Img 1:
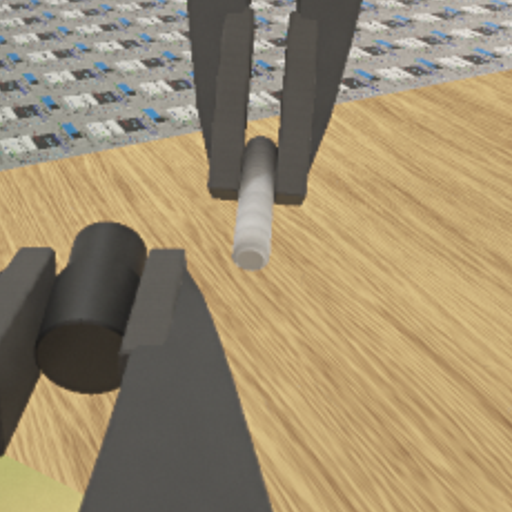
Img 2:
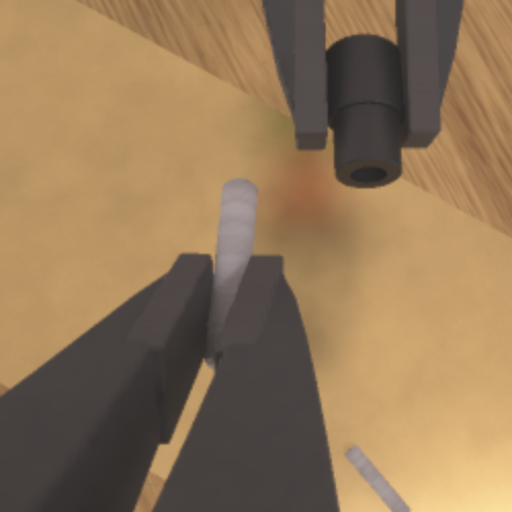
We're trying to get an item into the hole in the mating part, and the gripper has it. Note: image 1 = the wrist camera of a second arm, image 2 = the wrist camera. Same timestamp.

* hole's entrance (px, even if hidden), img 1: (110, 250)
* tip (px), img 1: (250, 260)
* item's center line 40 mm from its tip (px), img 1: (260, 155)
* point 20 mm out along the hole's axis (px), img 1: (121, 198)
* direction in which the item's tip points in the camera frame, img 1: [-0.07, 0.63, -0.78]
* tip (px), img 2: (240, 184)
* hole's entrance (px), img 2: (368, 174)
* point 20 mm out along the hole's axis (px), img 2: (373, 255)
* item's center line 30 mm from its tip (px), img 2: (229, 304)
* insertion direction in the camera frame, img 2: [-0.04, -0.94, 0.35]
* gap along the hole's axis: 0.4 mm
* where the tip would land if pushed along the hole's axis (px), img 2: (240, 182)
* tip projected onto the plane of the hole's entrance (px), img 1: (250, 261)
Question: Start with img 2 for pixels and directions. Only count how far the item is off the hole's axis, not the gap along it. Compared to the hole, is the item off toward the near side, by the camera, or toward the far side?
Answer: Toward the far side, 2.7 mm.
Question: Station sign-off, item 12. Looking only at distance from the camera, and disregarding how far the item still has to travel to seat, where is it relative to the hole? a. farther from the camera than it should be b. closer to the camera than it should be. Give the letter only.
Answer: a
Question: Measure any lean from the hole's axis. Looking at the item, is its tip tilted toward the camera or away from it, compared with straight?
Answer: away
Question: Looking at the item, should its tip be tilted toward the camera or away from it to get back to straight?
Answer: toward
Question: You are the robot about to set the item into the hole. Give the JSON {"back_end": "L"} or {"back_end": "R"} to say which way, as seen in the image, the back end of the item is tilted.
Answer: {"back_end": "L"}
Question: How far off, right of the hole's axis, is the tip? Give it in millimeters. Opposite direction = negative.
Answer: -29.9
